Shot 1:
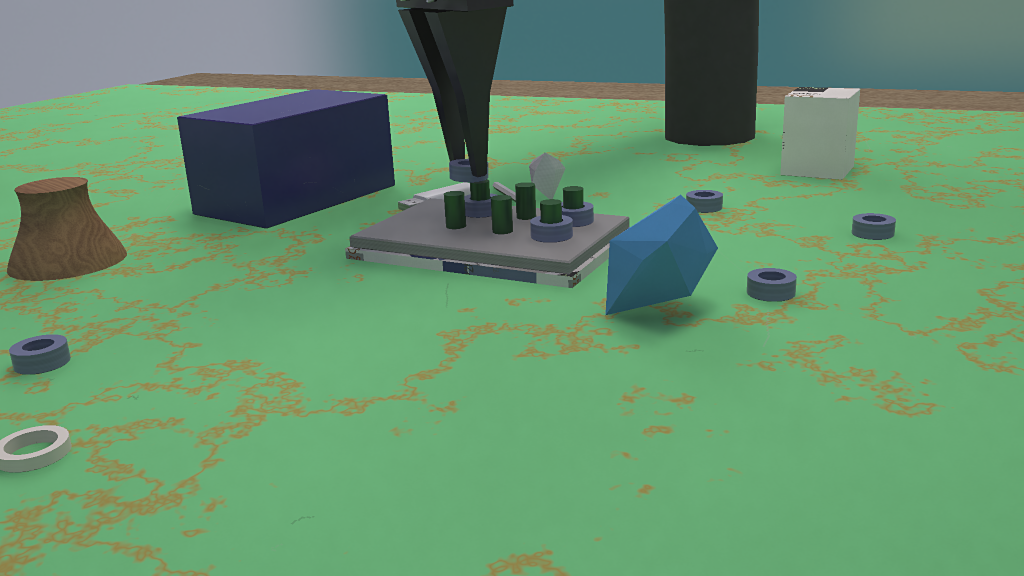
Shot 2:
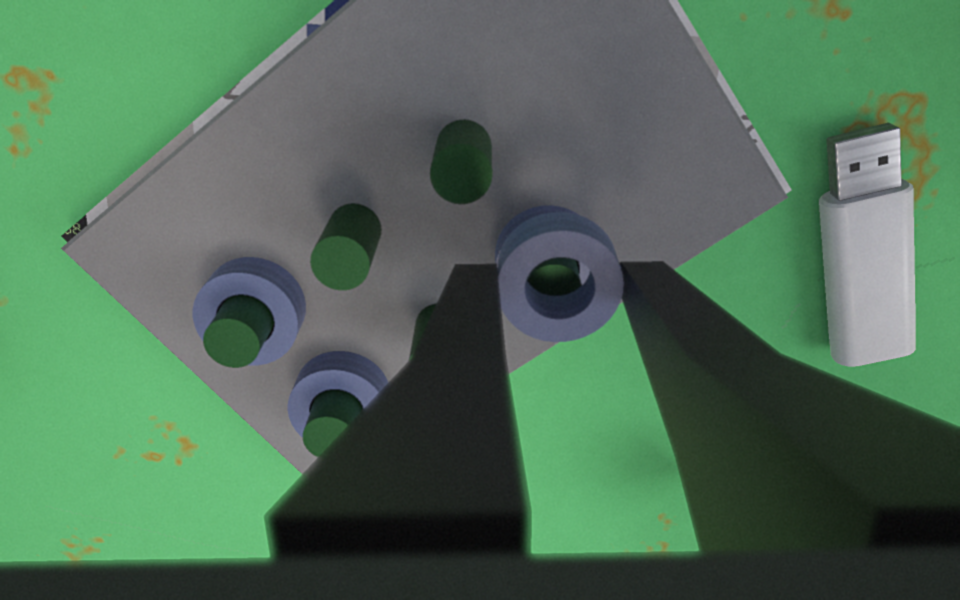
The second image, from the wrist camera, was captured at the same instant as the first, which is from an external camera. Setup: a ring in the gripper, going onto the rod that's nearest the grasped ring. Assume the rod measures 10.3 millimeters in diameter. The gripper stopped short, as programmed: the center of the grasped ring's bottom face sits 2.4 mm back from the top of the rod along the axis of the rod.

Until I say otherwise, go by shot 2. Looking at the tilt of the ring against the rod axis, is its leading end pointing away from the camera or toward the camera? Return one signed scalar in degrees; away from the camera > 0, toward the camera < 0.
-2
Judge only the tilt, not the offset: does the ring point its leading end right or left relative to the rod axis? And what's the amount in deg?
right, 1 deg
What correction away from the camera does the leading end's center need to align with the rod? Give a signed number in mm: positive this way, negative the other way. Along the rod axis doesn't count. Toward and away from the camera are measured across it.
6
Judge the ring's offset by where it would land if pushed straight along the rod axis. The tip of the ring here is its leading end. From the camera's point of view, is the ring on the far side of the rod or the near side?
The near side
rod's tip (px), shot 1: (479, 181)
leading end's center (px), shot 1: (468, 178)
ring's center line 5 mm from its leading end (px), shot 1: (468, 168)
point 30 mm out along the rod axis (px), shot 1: (476, 123)
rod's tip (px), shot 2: (553, 291)
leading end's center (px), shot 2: (556, 266)
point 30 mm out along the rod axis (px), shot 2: (569, 383)
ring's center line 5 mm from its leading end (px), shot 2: (558, 280)
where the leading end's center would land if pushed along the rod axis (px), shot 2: (555, 261)
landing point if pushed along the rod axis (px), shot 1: (469, 182)
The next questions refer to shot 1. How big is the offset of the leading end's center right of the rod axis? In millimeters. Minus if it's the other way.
-5
